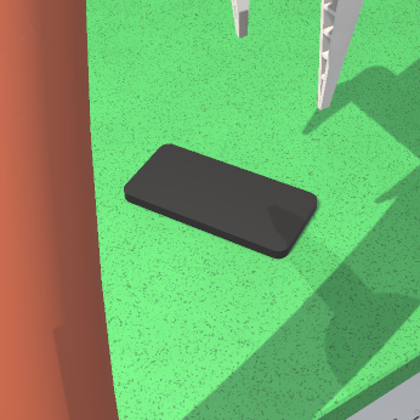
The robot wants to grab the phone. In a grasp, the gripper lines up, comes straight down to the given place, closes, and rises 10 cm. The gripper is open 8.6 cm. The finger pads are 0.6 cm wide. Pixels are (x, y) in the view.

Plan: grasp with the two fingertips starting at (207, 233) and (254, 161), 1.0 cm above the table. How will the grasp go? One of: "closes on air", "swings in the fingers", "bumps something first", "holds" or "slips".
closes on air
